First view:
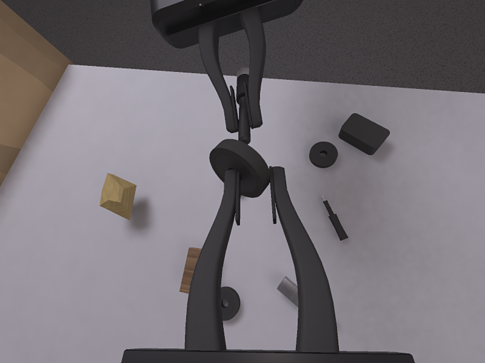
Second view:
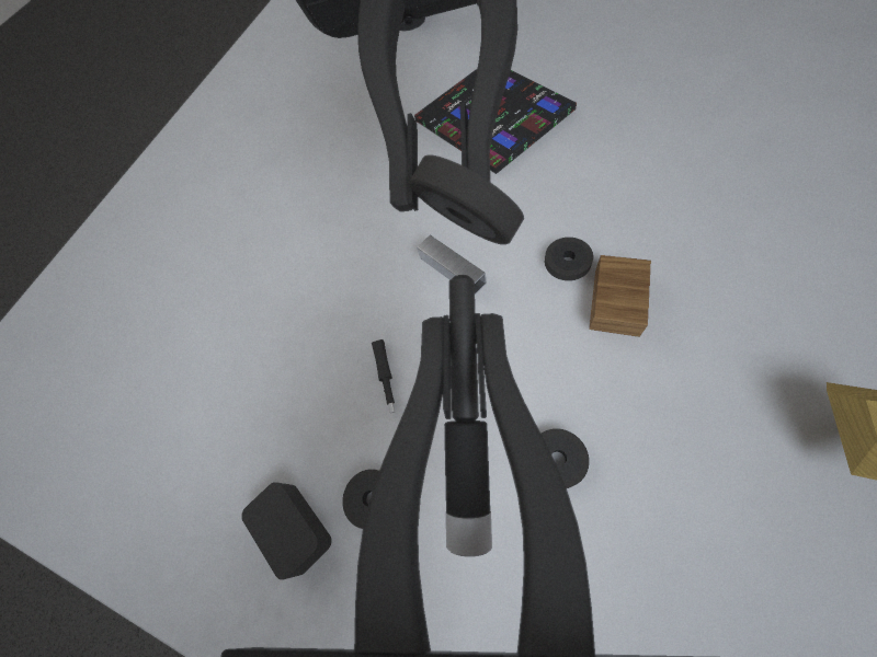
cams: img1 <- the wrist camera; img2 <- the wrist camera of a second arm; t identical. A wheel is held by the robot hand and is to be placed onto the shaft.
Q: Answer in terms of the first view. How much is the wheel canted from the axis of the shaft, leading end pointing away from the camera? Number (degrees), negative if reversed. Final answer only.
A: 0

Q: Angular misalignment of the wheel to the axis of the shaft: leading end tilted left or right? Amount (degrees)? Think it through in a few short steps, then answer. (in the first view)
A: Leading end at (243, 164)
10 mm back along its center line: (235, 174)
If it were straight, that would be at (243, 176)
The difference has a component of 8.6 px left
At about 1.53 px/mm, that's 8.6 / 1.53 = 5.6 mm
Its rear end leans asin(5.6 / 10) = 34° that way, so its leading end points right
Final answer: right, 34°

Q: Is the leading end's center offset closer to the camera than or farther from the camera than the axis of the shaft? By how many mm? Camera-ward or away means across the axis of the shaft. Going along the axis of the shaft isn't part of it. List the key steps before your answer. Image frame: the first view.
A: The first view: leading end at (243, 164), shaft at (244, 142)
The second view: leading end at (458, 215), shaft at (461, 276)
Let g be the gap along the axis, d the offset away from the first view's camera, and s the offset to the right in the first view
s ≈ -0.3 mm
In the first view it looks 14.8 mm out along the axis: 0.71 g + 0.71 d = 14.8
In the second view it looks 22.6 mm out along the axis: 0.96 g - 0.25 d - 0.08 s = 22.6
Solving: g = 23.0 mm, d = -2.1 mm
Final answer: closer, 2.1 mm
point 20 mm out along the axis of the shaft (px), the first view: (244, 163)
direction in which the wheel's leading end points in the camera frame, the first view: [0.57, -0.67, 0.48]
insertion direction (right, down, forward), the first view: [0.01, -0.82, 0.58]
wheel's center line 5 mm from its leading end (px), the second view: (465, 203)
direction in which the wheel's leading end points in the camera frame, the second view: [-0.51, 0.86, 0.09]
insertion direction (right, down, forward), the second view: [0.02, 0.99, -0.14]
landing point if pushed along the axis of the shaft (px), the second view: (460, 275)
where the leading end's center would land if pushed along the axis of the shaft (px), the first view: (243, 140)

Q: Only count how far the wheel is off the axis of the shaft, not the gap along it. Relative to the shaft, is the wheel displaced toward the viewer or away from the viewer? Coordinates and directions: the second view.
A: Toward the viewer
